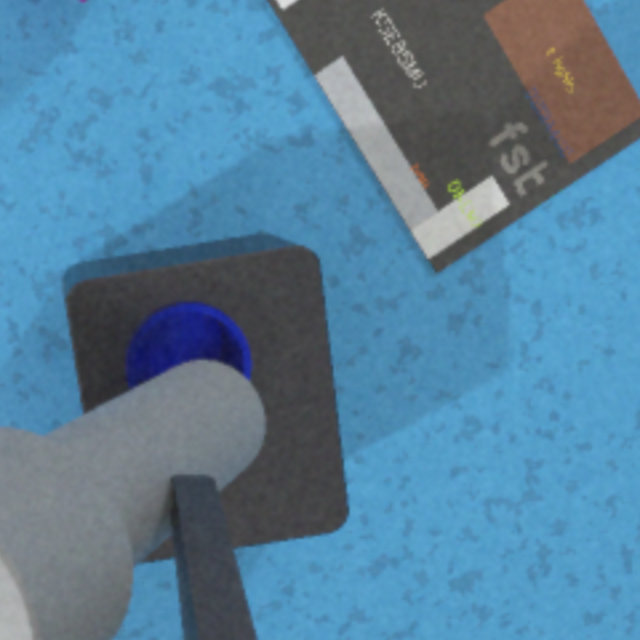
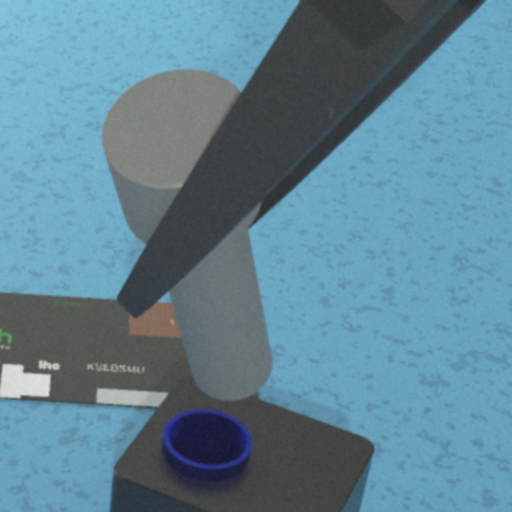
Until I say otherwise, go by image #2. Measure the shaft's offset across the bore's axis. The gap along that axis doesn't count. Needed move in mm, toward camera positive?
-1.9 mm
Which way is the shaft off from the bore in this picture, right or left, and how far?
Right, 3.5 mm
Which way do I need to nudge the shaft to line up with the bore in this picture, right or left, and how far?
Left, 3.5 mm
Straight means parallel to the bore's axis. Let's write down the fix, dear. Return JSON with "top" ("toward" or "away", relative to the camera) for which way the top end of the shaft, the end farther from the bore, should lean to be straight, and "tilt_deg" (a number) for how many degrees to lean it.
{"top": "away", "tilt_deg": 23}
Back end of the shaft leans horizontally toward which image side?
Left
